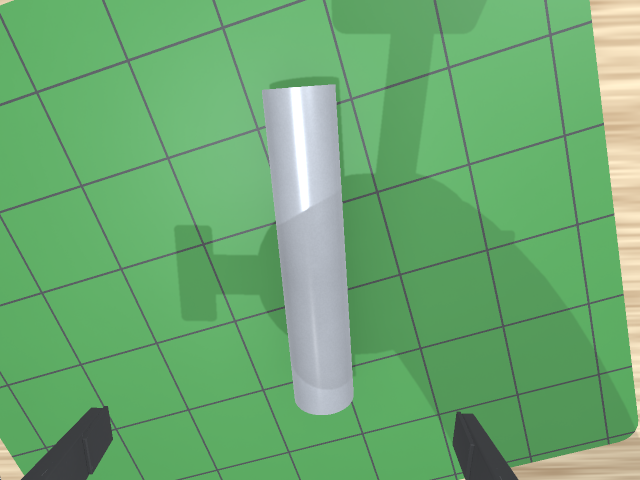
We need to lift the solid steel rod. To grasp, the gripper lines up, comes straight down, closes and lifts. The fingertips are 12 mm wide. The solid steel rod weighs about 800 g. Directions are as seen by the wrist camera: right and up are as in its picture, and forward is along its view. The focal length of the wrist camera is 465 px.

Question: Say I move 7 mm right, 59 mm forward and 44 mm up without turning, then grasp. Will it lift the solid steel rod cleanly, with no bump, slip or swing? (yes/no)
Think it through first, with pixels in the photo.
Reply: Open fingertips: (187, 267) and (430, 271)
Their height above the table: 26 mm
Way in: clear.
The fingers overlap it by 4 mm from their tips.
They meet a corner or a slope.
That's too steep for friction to hold.
Answer: no

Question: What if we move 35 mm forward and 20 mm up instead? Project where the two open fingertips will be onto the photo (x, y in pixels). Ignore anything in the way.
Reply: (151, 332) and (427, 337)

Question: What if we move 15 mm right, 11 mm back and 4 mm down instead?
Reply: (145, 450) and (516, 456)

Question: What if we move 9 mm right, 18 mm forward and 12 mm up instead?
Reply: (160, 367) and (465, 372)
